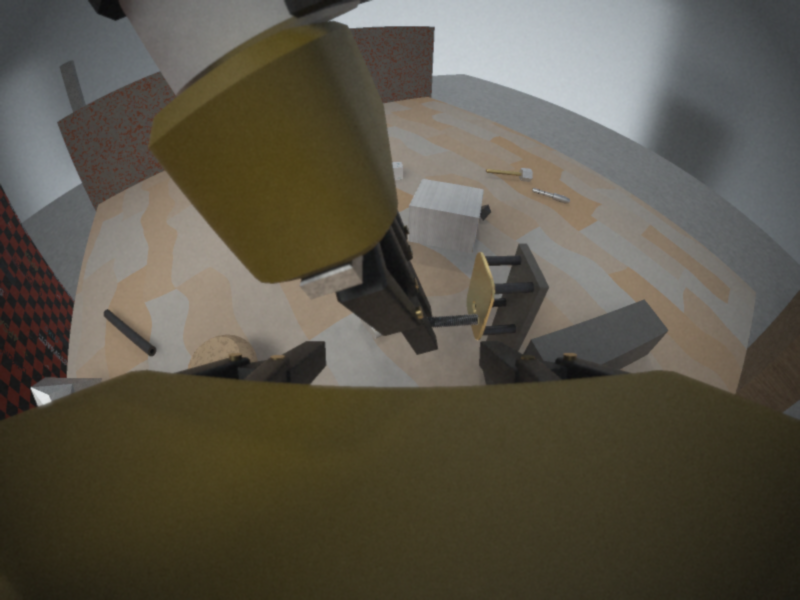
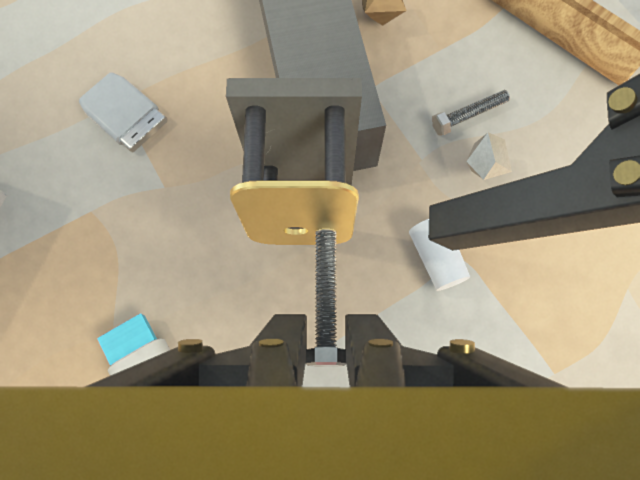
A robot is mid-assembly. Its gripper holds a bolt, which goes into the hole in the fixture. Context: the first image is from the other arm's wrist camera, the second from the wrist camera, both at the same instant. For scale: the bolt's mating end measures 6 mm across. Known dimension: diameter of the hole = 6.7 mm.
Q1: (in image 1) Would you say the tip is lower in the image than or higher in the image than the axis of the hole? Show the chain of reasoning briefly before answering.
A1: Tip at (477, 319), hole at (474, 306)
Gap along the axis ≈ 0.1 mm
Pushed straight in, it lands at (477, 319)
Its miss has a component of 12.7 px down in the image
Scale that way ≈ 1.9 px/mm
Offset = 12.7 / 1.9 = 6.7 mm
=> lower

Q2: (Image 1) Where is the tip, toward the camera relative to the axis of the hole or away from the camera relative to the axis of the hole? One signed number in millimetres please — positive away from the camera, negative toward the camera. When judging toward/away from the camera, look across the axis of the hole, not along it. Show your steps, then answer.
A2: Image 1: tip at (477, 319), hole at (474, 306)
Image 2: tip at (325, 231), hole at (295, 230)
Let g be the gap along the axis, d the offset away from image 1's camera, and s the offset downward in image 1
s ≈ 6.7 mm
In image 1 it looks -1.3 mm out along the axis: 0.96 g + 0.27 d - 0.01 s = -1.3
In image 2 it looks 8.3 mm across the axis (right is positive): -0.57 d + 0.82 s = 8.3
Solving: g = 0.1 mm, d = -4.9 mm
=> -4.9

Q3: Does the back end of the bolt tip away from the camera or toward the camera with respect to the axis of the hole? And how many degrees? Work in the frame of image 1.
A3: 0°
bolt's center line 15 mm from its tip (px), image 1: (449, 321)
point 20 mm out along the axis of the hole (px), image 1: (437, 309)
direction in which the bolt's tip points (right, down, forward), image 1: [1.00, -0.05, 0.06]
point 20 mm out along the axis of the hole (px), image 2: (294, 302)
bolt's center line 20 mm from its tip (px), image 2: (325, 303)
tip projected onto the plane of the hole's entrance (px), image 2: (325, 231)

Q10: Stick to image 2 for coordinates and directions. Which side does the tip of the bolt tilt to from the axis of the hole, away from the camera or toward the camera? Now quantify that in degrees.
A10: 0°
